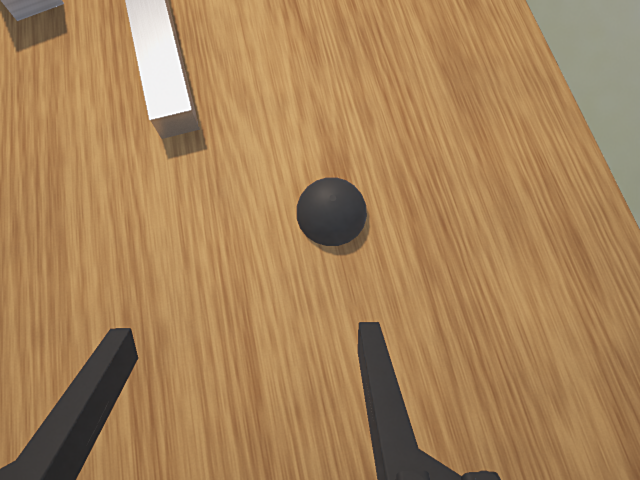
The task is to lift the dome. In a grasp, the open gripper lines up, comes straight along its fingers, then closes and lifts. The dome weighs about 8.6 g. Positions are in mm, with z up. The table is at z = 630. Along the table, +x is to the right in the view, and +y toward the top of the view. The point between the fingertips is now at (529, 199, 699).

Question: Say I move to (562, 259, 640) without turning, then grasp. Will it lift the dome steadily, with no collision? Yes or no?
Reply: No
